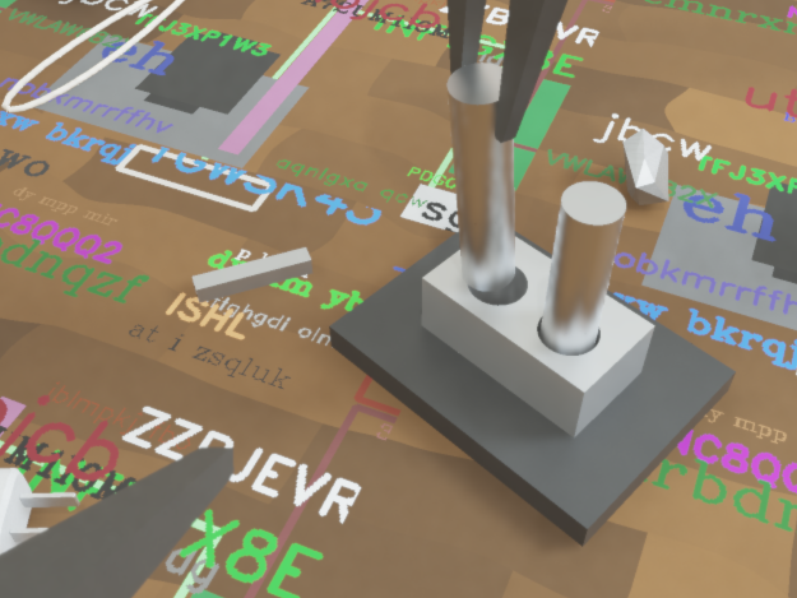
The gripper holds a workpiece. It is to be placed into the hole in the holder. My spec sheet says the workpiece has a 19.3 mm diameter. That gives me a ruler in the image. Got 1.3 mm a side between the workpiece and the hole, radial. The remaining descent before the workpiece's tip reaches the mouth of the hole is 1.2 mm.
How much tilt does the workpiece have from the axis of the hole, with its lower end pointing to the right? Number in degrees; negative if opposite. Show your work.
Lower end at (488, 271)
50 mm back along its center line: (483, 169)
If it were straight, that would be at (498, 164)
The difference has a component of 13.7 px to the left
At about 3.11 px/mm, that's 13.7 / 3.11 = 4.4 mm
Its top leans asin(4.4 / 50) = 5° that way, so its lower end points to the right
=> 5
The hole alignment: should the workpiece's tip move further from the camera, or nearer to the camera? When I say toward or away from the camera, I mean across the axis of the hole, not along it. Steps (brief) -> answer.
Lower end at (488, 271), hole at (497, 282)
Gap along the axis ≈ 1.2 mm
Pushed straight in, it lands at (488, 273)
Its miss has a component of 8.8 px further from the camera
Scale that way ≈ 2.01 px/mm
Offset = 8.8 / 2.01 = 4.4 mm
=> Nearer
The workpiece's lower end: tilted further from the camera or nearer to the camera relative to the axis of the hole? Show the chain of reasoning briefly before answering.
If it were straight, the workpiece would be seen about 44° from end-on
It's seen about 41° from end-on
Its top leans 44 - 41 = 3° nearer to the camera, so its lower end points further from the camera
=> Further
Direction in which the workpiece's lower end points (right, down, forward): [0.08, 0.62, 0.78]
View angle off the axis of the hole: 43°
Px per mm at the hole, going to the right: 2.8
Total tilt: 6°
